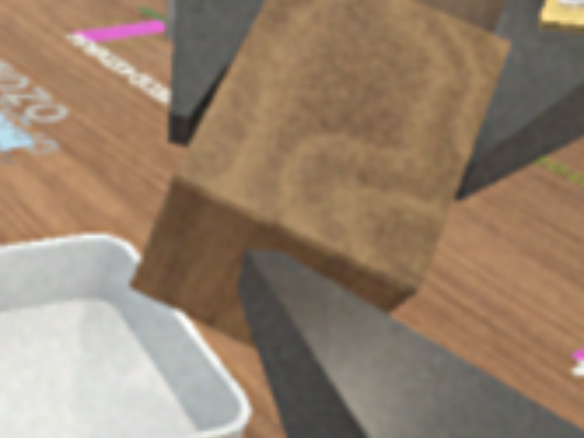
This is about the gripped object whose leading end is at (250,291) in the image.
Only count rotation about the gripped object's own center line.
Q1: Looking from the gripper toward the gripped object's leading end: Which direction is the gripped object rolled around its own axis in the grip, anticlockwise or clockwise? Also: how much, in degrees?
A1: Anticlockwise, 20 degrees
